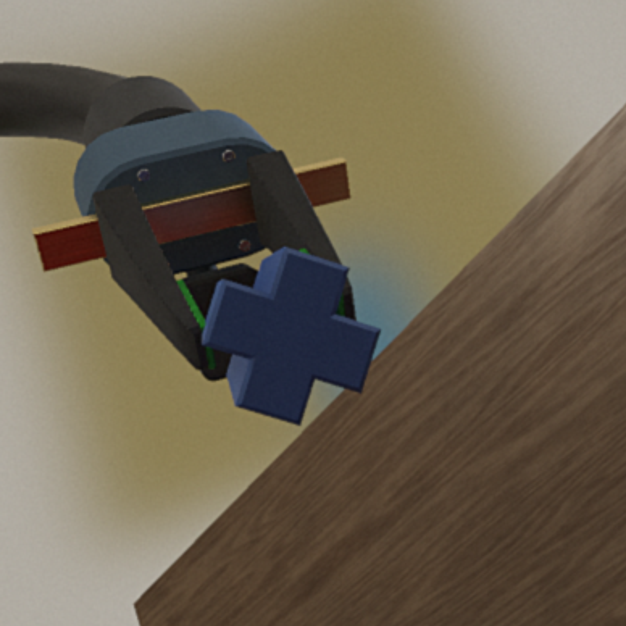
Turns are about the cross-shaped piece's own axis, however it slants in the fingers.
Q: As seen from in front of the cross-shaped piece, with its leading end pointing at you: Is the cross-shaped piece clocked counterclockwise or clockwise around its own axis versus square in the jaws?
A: Clockwise
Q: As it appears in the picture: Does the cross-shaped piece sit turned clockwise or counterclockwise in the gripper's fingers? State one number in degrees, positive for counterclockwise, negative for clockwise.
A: -32
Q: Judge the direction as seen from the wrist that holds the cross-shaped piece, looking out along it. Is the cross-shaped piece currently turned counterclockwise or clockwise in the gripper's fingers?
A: Counterclockwise
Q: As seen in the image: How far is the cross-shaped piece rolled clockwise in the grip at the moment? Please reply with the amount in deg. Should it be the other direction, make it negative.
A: 32
